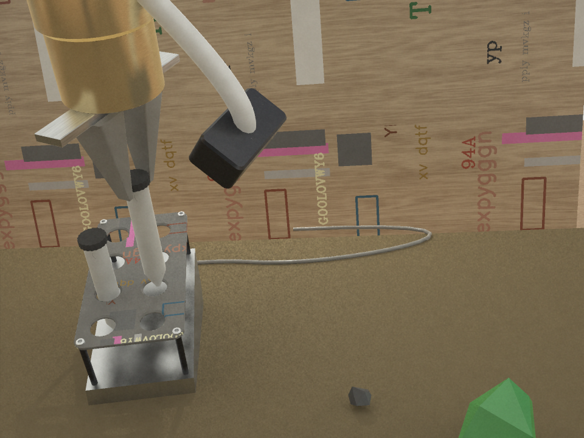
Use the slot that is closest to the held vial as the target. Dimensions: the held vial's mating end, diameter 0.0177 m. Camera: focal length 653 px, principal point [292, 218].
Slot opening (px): [154, 286]

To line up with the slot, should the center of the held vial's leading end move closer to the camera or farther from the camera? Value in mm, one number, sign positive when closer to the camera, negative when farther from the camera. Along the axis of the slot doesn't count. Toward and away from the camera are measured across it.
-2.7

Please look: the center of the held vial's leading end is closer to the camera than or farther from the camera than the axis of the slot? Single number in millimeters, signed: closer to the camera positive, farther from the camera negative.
2.7
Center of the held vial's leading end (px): [158, 284]
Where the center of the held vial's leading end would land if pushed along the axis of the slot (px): [159, 288]

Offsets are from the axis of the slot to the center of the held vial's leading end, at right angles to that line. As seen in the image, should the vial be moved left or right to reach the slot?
Left

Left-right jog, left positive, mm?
3.1 mm
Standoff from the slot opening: 3.9 mm
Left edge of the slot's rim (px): [142, 289]
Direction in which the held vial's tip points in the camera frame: [0.04, 0.80, 0.60]
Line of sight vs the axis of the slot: 49°
